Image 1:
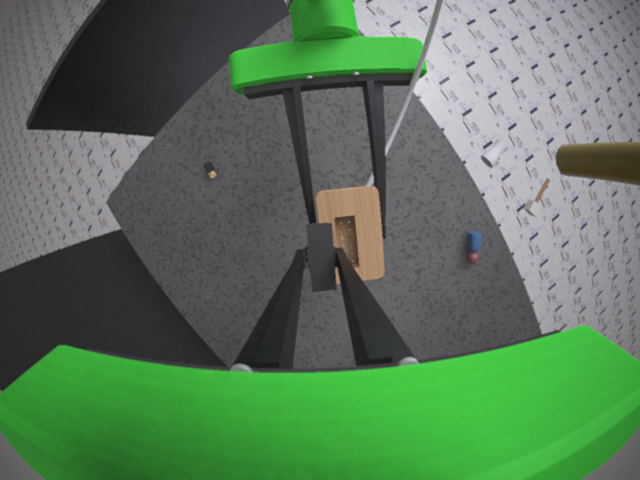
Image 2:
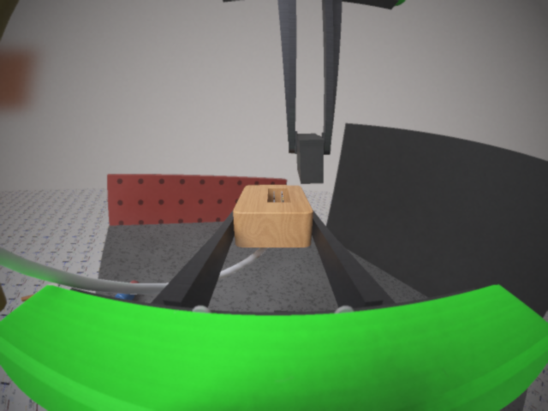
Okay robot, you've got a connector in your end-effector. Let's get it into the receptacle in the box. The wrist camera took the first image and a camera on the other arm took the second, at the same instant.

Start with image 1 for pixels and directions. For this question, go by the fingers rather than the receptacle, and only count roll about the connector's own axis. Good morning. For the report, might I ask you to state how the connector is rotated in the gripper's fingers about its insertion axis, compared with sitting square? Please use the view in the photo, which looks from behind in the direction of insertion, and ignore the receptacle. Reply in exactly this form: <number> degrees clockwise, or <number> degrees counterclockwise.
2 degrees counterclockwise
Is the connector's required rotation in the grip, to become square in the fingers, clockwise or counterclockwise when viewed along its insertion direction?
Clockwise
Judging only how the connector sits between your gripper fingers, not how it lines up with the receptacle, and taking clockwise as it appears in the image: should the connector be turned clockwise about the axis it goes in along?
Yes
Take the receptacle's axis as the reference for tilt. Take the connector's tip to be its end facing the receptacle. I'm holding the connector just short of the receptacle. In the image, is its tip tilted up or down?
Down
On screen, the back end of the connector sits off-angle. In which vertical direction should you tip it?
Down
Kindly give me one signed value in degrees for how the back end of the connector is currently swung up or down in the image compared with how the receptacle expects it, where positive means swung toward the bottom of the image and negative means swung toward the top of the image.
-5°
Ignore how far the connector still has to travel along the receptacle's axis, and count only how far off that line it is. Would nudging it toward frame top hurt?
No
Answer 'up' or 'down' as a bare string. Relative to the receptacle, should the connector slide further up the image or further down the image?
up
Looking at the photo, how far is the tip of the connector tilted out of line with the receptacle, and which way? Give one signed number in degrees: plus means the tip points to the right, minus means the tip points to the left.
-3°
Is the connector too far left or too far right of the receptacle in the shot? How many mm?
Left, 21.1 mm
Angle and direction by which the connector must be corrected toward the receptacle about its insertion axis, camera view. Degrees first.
2° counterclockwise
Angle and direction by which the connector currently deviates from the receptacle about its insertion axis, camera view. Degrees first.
2° clockwise
